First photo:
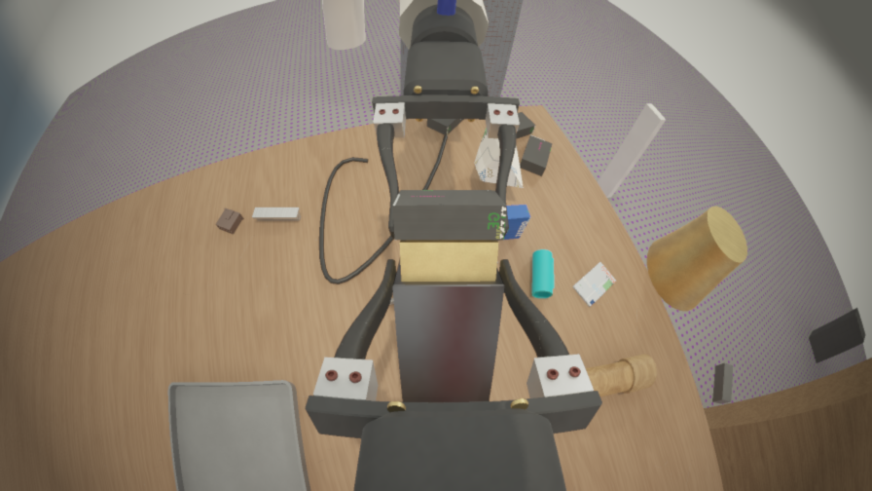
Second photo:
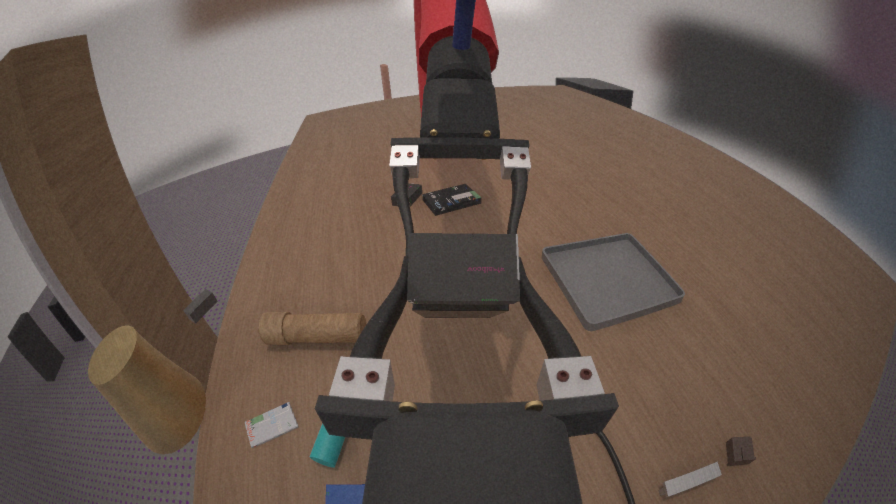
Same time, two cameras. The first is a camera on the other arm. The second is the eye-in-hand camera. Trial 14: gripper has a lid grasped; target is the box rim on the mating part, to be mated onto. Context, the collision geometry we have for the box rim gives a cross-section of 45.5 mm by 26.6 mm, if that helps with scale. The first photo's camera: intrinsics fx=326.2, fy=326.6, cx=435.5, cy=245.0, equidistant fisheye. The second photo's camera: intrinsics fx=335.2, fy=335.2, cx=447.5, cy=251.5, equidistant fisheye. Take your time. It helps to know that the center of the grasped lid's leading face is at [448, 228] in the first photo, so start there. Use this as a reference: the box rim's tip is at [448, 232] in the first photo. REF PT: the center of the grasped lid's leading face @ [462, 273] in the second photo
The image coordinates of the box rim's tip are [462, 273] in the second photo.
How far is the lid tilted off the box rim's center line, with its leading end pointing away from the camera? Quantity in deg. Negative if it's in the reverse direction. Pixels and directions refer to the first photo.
0
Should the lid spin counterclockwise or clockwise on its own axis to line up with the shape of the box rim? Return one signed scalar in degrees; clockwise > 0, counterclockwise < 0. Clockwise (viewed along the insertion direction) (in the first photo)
0
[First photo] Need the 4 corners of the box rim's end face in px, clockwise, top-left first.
[404, 224], [489, 224], [498, 242], [399, 242]
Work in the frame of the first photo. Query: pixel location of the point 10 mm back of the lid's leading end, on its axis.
[448, 209]
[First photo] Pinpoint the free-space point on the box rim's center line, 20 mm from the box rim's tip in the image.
[448, 193]
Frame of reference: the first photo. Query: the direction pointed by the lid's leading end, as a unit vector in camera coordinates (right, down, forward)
[0.00, 0.93, 0.38]
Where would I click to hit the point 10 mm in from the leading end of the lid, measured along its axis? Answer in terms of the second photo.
[463, 269]
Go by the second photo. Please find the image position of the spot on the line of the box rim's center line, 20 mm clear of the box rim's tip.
[464, 265]
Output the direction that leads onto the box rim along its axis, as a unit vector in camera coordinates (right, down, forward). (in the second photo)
[0.00, 0.24, 0.97]
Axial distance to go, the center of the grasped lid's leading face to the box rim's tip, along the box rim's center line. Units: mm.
1.9 mm
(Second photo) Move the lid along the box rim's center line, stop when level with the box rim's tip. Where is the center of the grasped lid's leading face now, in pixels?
[462, 273]
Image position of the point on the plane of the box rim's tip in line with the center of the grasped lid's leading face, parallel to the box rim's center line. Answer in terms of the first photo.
[448, 232]
